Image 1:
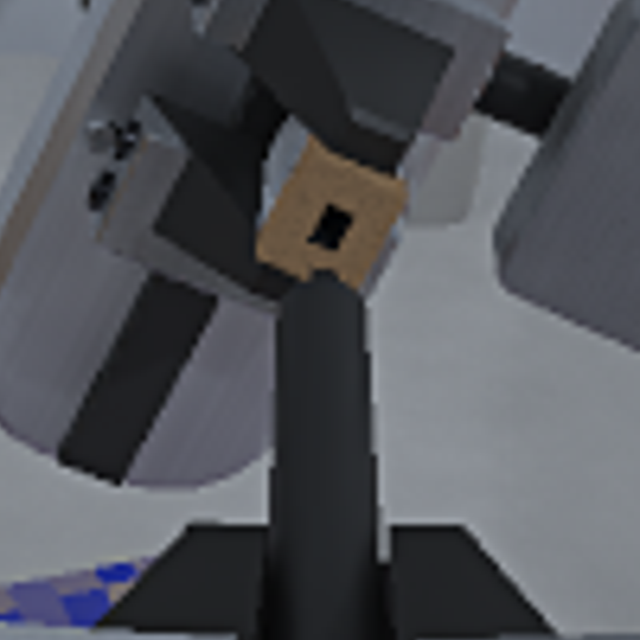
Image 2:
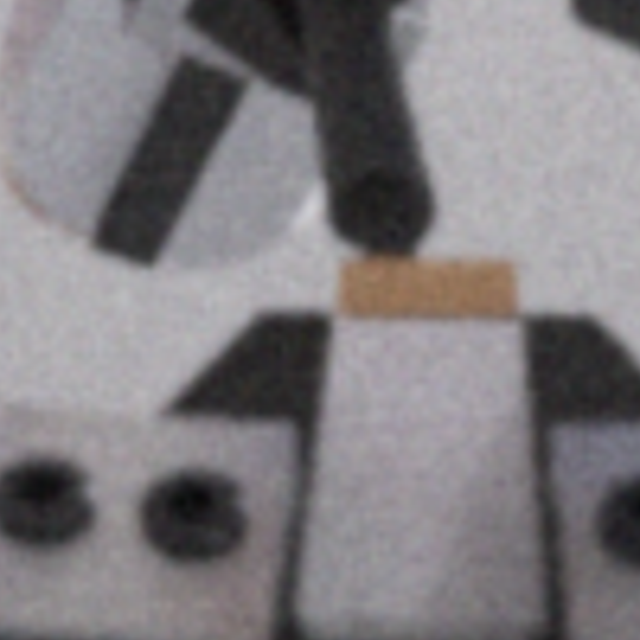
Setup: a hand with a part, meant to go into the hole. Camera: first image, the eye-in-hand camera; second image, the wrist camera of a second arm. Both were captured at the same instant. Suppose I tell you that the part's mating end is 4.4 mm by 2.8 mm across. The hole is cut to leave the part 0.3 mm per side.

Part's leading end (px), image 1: (320, 286)
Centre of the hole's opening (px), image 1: (331, 228)
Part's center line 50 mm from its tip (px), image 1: (323, 617)
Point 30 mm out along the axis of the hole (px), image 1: (334, 334)
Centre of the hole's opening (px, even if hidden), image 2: (427, 322)
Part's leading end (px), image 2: (391, 255)
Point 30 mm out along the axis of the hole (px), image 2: (429, 156)
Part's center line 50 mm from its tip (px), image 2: (341, 9)
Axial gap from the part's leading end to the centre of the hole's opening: 10.1 mm
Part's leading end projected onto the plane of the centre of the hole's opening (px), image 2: (387, 318)
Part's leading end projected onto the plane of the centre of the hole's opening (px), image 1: (320, 253)
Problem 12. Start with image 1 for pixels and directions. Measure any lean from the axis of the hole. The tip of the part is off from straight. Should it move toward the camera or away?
away
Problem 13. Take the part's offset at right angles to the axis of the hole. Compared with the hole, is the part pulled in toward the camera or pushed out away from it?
Pushed out
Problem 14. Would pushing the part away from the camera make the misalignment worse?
Yes
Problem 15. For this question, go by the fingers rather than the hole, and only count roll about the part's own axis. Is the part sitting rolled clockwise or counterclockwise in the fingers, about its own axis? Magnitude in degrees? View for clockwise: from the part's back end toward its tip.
Unclear from this view: probably between 24 degrees clockwise and 8 degrees counterclockwise. A closer look or another angle would help.
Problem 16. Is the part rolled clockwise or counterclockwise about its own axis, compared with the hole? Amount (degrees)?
Hard to tell from this view: probably between 5 degrees clockwise and 27 degrees counterclockwise. I'd look again from closer, or from another side.
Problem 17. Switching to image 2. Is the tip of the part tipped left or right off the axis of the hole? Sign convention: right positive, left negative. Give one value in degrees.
8
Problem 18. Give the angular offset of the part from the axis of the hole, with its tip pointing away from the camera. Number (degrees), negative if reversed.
4
